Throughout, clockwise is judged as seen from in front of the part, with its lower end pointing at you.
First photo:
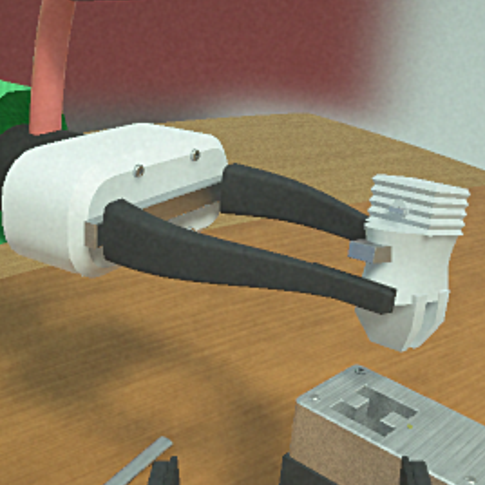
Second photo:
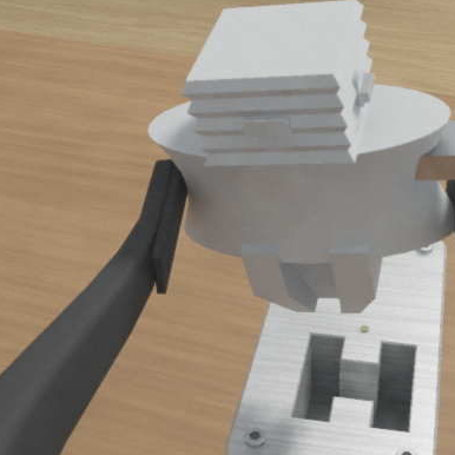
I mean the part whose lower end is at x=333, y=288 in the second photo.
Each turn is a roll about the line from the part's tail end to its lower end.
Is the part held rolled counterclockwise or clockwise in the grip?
Counterclockwise

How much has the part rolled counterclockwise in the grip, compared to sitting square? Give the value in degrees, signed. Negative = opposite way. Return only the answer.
+11
